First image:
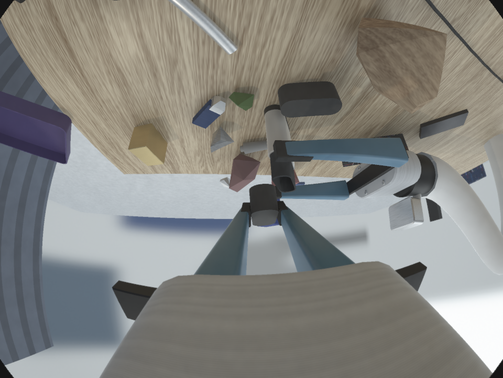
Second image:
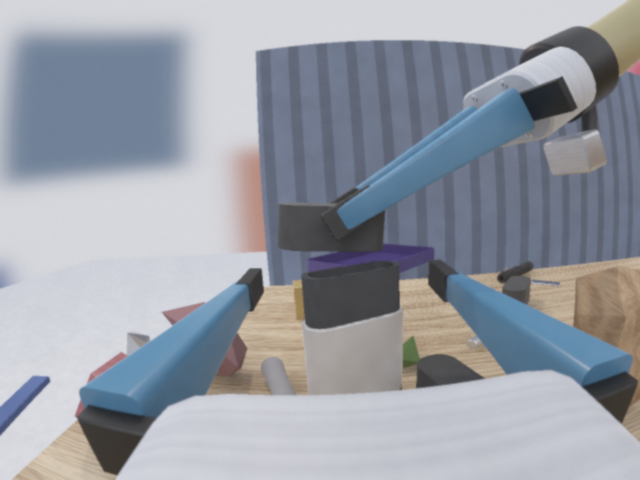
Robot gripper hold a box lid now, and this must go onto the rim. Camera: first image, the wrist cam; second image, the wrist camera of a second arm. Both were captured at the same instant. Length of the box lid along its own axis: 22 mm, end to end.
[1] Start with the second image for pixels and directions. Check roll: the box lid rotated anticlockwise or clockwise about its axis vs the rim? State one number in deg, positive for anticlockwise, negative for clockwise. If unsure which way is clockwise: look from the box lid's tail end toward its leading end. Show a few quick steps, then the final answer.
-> Across its leading end, its midline runs from (278, 246) to (381, 248)
Matched to the rim, that would run from (280, 249) to (375, 245)
So it's rolled about 17° clockwise
Answer: -17
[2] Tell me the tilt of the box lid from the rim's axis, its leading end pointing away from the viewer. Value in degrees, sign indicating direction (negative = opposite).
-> 2
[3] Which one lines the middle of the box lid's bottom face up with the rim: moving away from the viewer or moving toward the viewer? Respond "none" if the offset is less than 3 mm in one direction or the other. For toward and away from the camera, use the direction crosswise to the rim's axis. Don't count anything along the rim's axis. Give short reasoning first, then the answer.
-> The second image: leading end at (330, 247), rim at (352, 269)
The first image: leading end at (262, 196), rim at (285, 185)
Let g be the gap along the axis, d the offset away from the second image's camera, and s the offset to the right in the second image
s ≈ -10.0 mm
In the second image it looks 12.0 mm out along the axis: 0.98 g + 0.22 d + 0.01 s = 12.0
In the first image it looks -22.6 mm across the axis (right is positive): -0.95 d + 0.31 s = -22.6
Solving: g = 7.7 mm, d = 20.5 mm
Answer: toward
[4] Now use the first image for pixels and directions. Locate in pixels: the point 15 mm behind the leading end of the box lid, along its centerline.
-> (263, 211)
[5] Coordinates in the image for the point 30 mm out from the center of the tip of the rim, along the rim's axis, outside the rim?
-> (287, 217)
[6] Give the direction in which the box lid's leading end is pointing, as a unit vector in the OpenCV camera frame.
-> [-0.08, -0.91, 0.40]
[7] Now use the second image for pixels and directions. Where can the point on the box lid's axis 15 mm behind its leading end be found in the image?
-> (332, 218)
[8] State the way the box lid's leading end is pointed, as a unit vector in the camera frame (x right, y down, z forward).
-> [-0.04, 0.98, 0.17]
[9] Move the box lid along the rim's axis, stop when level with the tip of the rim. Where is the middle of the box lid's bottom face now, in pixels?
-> (331, 261)
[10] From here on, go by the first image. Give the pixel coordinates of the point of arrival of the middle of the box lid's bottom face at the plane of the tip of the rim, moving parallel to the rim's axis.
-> (261, 188)
